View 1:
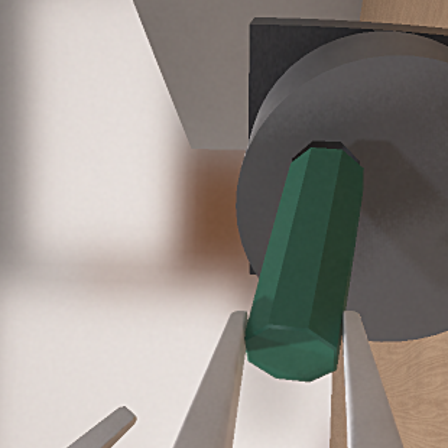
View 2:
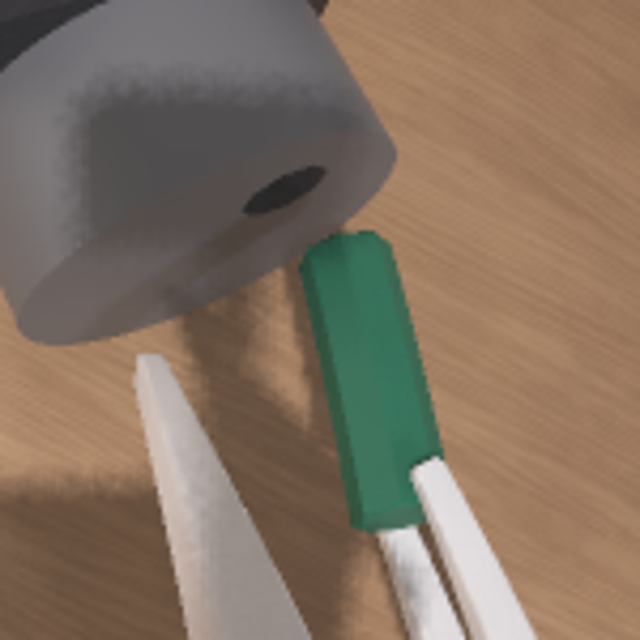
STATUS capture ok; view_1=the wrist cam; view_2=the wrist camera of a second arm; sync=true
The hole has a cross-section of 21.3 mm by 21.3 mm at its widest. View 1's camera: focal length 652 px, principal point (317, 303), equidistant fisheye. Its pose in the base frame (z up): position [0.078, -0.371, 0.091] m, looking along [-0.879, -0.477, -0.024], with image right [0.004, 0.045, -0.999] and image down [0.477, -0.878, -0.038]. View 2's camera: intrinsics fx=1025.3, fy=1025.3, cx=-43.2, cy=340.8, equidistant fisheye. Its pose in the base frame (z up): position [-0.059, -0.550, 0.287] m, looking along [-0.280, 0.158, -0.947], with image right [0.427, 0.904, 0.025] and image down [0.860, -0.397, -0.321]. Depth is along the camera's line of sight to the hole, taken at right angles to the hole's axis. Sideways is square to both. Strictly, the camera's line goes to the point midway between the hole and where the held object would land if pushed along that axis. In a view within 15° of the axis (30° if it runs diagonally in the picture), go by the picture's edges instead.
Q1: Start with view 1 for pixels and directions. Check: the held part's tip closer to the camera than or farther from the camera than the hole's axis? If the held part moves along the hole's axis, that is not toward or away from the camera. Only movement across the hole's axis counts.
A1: closer

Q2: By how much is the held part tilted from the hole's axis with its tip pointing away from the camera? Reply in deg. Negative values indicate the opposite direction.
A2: -17

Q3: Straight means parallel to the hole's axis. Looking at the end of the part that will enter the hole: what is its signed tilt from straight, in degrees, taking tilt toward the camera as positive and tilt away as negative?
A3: 17°

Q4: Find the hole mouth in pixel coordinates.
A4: (325, 173)

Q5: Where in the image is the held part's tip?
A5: (327, 176)

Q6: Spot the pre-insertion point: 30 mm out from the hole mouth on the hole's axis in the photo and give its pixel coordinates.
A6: (326, 213)

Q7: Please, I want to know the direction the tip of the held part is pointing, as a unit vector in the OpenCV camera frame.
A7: [0.14, -0.77, 0.63]

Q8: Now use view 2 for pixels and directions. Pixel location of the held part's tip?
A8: (344, 254)

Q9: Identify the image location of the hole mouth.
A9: (285, 191)

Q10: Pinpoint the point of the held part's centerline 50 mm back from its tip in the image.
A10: (391, 459)

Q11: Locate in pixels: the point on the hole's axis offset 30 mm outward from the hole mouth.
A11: (343, 305)

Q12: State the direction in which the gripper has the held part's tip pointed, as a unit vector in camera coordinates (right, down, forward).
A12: [-0.05, -0.90, 0.44]

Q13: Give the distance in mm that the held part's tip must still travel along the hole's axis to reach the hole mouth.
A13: 19 mm

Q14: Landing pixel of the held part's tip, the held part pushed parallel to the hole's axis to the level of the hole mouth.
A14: (307, 184)

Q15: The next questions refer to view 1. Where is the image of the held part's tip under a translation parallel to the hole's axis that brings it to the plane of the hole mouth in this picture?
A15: (326, 153)
